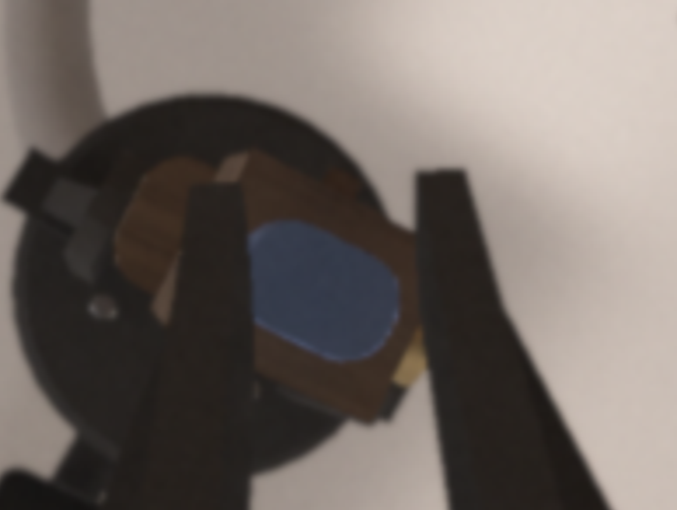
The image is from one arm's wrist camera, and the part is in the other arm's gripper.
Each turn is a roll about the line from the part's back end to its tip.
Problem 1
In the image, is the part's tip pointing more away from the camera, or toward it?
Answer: toward

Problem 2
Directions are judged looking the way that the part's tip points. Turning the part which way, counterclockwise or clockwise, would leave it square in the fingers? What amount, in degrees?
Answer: 4 degrees counterclockwise
